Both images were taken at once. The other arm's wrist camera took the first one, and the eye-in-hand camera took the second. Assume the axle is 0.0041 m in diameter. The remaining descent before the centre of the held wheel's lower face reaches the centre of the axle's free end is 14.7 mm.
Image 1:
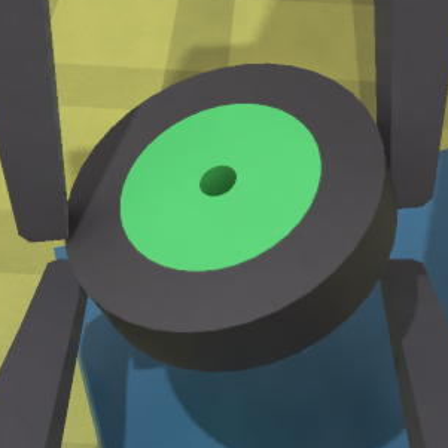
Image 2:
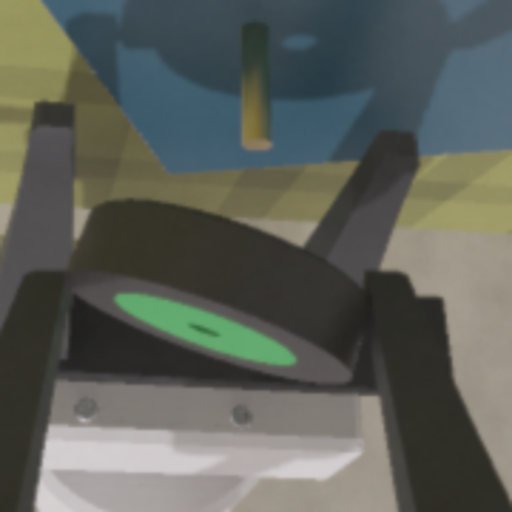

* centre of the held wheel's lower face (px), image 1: [241, 228]
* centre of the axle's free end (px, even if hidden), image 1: [258, 253]
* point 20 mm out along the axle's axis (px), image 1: [265, 161]
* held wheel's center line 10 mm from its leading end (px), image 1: [218, 181]
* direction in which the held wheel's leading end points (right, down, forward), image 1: [0.29, 0.66, 0.69]
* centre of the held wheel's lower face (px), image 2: [228, 260]
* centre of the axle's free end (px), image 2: [257, 145]
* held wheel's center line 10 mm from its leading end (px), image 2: [204, 328]
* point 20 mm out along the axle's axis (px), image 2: [260, 286]
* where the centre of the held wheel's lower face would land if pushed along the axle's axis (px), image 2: [227, 162]
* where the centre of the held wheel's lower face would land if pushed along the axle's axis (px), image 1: [238, 293]

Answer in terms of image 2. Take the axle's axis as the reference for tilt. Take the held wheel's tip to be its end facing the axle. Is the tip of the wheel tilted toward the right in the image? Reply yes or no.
yes

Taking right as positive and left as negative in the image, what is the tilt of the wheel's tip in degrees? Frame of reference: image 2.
18.6°

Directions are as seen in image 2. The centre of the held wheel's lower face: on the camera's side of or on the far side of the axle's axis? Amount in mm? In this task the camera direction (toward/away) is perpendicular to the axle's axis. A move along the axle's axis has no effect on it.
6.5 mm to the far side

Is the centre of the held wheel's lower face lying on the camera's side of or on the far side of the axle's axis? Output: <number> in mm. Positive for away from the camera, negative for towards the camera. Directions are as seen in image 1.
-7.4
